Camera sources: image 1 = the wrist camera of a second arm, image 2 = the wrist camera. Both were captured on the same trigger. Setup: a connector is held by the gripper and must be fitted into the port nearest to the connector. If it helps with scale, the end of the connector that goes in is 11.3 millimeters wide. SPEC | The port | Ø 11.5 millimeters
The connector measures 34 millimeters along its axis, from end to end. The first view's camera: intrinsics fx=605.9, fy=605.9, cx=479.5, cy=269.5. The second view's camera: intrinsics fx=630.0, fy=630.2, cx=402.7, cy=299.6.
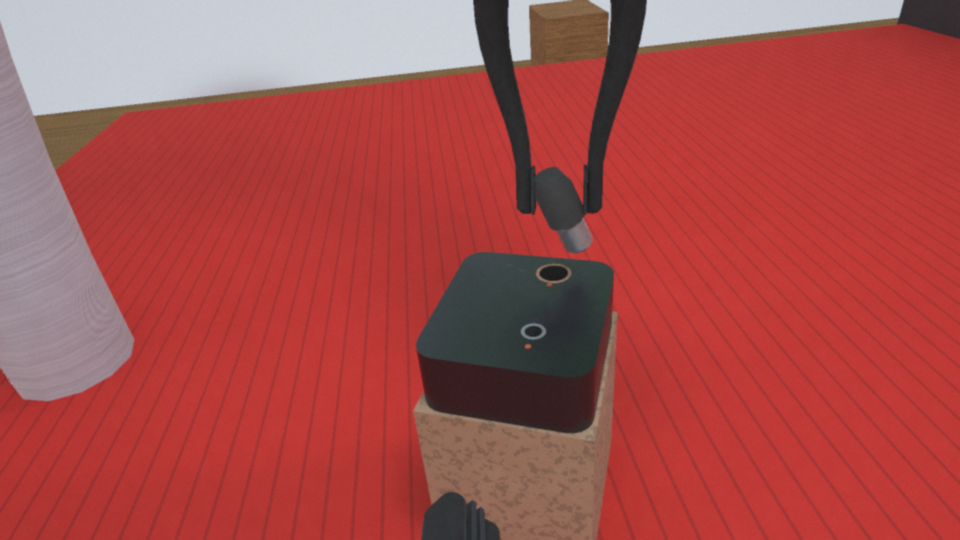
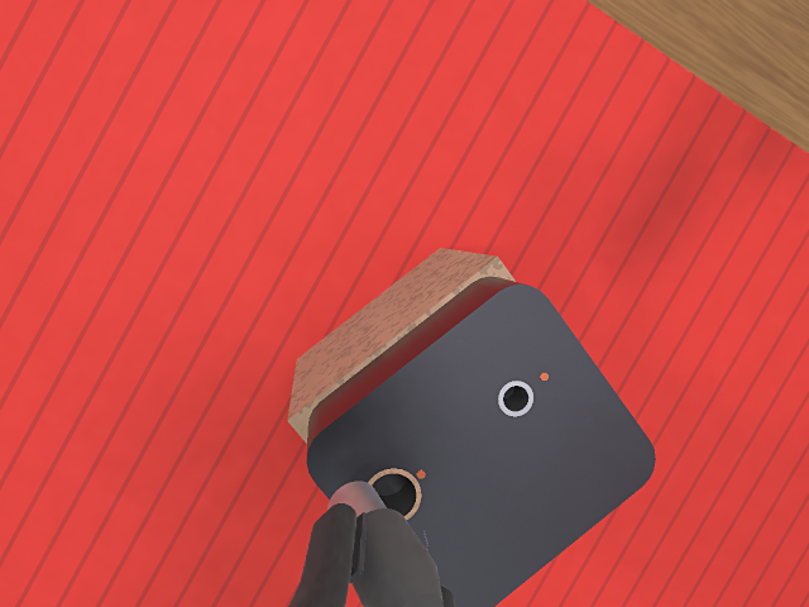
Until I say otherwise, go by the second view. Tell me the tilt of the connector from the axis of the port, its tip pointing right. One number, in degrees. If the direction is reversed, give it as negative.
-14
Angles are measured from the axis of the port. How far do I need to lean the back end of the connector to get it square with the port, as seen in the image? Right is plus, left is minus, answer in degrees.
-14°
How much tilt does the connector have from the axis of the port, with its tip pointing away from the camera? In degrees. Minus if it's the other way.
-17
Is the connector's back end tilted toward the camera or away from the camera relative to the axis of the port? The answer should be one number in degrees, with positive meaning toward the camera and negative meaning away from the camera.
-17
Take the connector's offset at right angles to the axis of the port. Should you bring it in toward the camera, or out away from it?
Out away from it
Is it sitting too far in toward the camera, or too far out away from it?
Too far in toward the camera
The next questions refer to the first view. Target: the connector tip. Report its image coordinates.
(580, 247)
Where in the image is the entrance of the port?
(553, 273)
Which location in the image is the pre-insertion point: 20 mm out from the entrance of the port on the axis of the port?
(552, 229)
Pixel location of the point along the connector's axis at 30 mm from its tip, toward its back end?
(550, 183)
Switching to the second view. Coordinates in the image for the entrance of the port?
(392, 496)
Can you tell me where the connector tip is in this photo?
(349, 499)
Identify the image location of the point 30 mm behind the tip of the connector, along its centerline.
(408, 599)
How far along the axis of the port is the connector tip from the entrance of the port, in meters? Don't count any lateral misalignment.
0.0095 m
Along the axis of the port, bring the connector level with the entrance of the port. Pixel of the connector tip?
(347, 481)
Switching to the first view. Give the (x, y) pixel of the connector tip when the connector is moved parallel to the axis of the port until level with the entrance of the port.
(580, 267)
